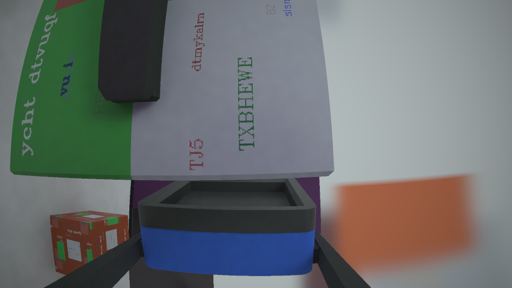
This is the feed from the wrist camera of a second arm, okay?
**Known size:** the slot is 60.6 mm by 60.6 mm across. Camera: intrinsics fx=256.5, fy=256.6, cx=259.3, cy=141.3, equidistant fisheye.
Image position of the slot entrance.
(231, 189)

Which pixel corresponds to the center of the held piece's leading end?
(182, 178)

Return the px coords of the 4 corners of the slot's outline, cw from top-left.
(154, 201), (190, 178), (284, 178), (298, 204)

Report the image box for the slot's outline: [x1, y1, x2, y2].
[154, 178, 298, 204]

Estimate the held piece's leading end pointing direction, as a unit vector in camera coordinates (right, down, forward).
[0.03, 0.99, -0.12]

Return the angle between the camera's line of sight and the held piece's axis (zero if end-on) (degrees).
89°

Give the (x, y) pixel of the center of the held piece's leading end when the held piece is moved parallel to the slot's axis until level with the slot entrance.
(186, 240)

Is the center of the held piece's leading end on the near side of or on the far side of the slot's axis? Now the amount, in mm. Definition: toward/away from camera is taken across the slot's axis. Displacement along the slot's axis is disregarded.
Can't tell exactly from this view: probably between 72 mm to the near side and 62 mm to the near side. I'd look again from closer, or from another side.

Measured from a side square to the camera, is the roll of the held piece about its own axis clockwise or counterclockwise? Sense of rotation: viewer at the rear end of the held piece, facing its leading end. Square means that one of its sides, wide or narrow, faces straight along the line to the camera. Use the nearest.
clockwise

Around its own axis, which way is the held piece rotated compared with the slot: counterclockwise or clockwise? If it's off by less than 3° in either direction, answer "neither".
neither

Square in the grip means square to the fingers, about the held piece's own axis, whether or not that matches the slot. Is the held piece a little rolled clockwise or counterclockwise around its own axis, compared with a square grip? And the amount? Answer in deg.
0°

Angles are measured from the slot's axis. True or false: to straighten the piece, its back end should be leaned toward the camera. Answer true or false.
true

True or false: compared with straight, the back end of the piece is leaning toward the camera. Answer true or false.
false
